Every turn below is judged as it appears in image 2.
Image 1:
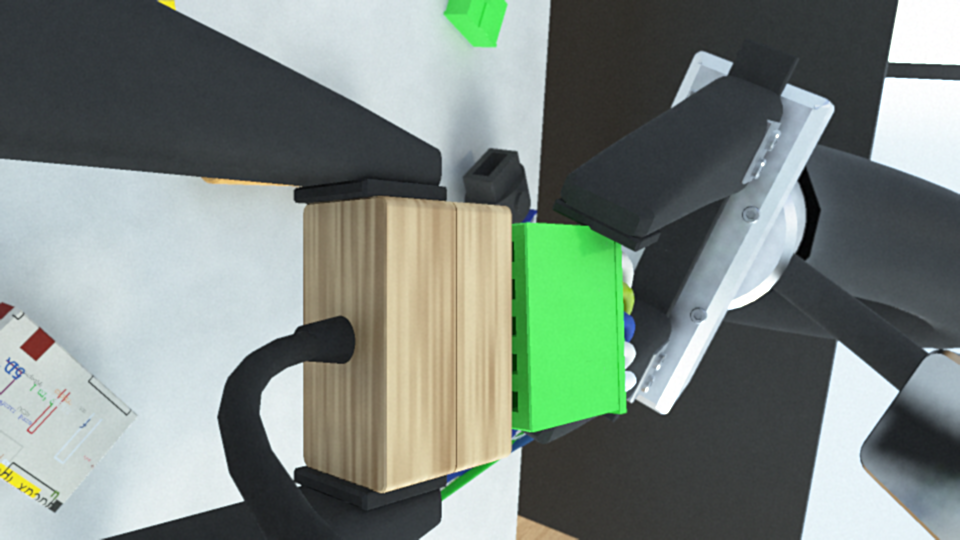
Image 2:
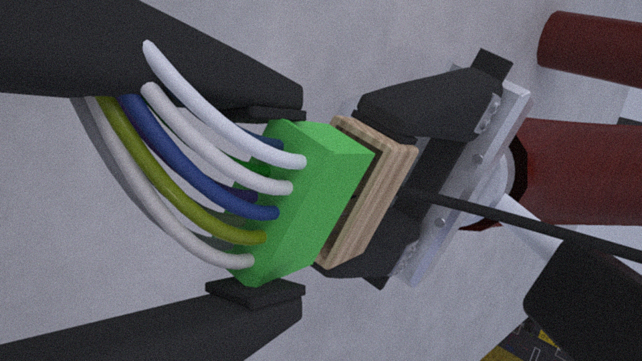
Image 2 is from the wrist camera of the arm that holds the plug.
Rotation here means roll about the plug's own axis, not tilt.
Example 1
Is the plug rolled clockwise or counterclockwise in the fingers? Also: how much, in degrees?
31 degrees clockwise

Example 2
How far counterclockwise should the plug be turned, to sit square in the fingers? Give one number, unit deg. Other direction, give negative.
31

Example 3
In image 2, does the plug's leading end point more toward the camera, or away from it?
Away
